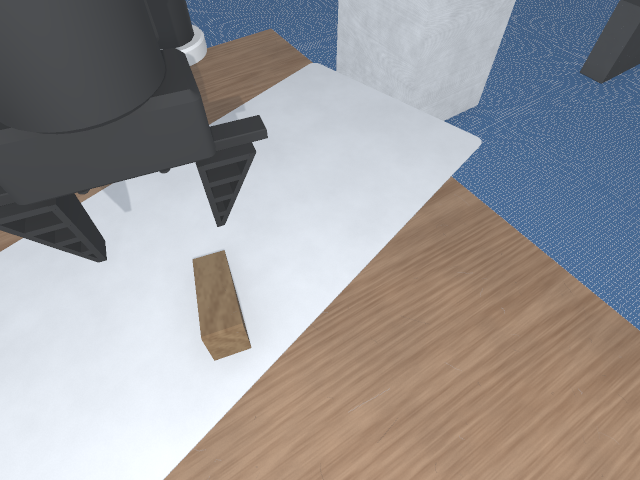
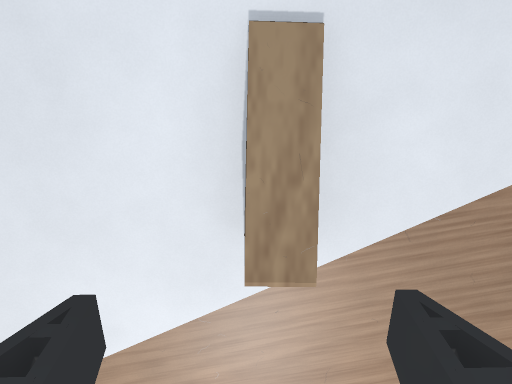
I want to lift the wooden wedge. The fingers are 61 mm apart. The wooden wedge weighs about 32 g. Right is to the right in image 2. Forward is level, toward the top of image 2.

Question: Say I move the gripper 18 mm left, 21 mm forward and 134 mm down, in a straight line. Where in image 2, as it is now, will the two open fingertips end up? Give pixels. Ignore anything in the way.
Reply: (140, 84) and (271, 84)

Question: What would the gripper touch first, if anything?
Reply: The wooden wedge

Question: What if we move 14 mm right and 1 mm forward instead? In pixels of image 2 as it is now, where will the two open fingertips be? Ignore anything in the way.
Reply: (166, 316) and (455, 311)

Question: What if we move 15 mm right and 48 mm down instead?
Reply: (194, 211) and (389, 209)

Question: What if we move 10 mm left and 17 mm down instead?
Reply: (82, 273) and (330, 269)

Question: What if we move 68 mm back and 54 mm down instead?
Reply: (169, 358) and (325, 355)
